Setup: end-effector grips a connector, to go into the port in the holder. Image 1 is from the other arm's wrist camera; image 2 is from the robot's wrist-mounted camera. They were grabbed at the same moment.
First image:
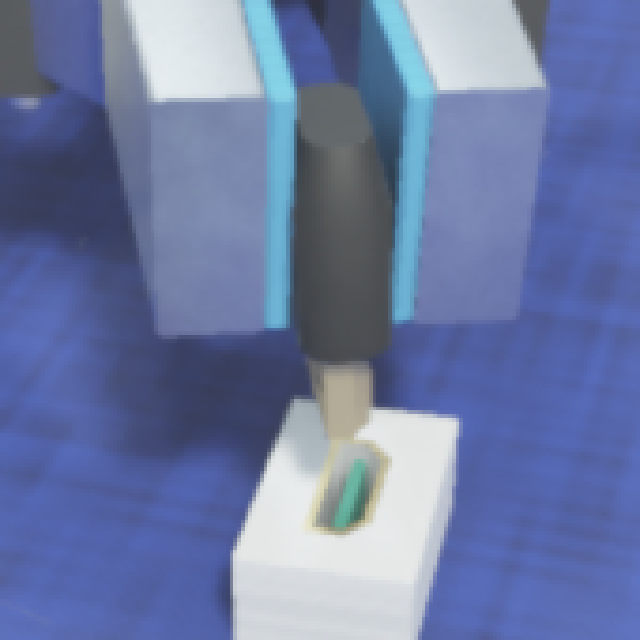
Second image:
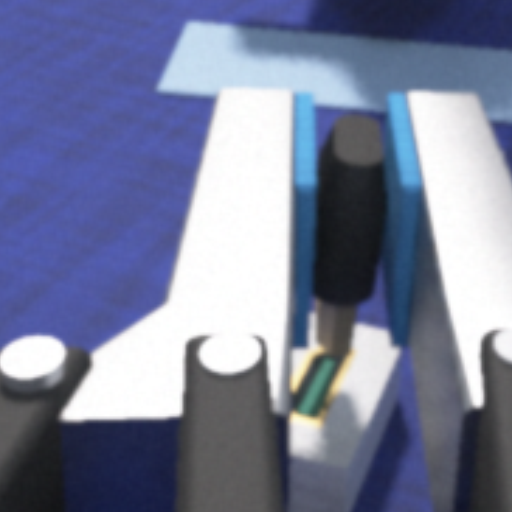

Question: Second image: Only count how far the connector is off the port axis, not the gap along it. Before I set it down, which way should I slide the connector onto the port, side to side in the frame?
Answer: Left
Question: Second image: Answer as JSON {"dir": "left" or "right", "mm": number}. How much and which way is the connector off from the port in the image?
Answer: {"dir": "right", "mm": 1.2}
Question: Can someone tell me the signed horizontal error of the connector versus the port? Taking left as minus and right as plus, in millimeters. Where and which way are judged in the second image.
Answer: +1.2 mm
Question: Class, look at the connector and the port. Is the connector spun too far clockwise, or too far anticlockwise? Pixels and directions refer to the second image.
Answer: anticlockwise
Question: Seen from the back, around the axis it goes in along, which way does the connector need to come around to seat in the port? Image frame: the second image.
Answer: Clockwise
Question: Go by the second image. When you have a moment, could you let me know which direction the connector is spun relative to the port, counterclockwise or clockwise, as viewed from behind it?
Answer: Counterclockwise
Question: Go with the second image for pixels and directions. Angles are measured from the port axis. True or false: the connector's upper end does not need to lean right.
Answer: true
